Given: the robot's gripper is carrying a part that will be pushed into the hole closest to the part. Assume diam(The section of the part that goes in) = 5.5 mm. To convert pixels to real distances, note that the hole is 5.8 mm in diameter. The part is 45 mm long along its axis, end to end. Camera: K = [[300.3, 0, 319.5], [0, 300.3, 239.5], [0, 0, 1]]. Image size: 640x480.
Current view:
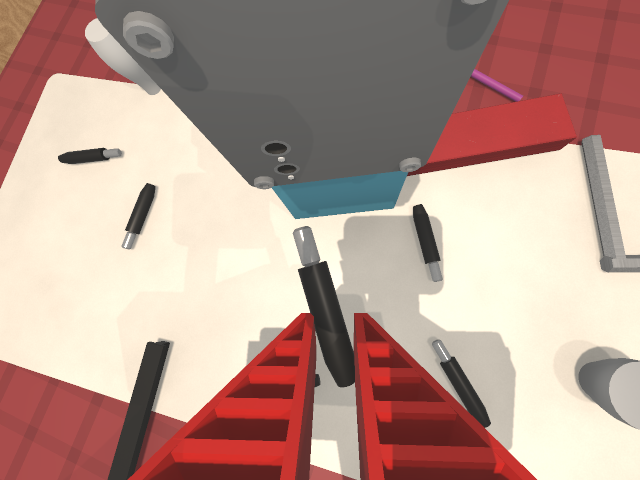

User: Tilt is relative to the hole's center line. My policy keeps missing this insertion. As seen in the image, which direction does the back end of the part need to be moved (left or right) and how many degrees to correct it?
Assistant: Left, 13 degrees
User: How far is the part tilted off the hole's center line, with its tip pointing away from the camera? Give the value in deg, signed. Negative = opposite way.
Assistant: -9
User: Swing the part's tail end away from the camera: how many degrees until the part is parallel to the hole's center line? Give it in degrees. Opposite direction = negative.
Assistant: -9
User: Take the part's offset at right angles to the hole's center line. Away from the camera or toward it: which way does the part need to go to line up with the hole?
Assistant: away
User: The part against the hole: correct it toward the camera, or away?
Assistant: away
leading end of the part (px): (301, 227)
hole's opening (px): (286, 169)
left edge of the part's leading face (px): (294, 229)
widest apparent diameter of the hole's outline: 19 px
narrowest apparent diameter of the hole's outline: 8 px
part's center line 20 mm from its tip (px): (321, 295)
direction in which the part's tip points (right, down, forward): [-0.29, -0.96, 0.04]
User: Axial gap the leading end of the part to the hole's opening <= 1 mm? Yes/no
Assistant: no
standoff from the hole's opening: 18.7 mm
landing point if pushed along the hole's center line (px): (297, 166)
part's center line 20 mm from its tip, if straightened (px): (305, 299)
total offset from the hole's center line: 3.3 mm
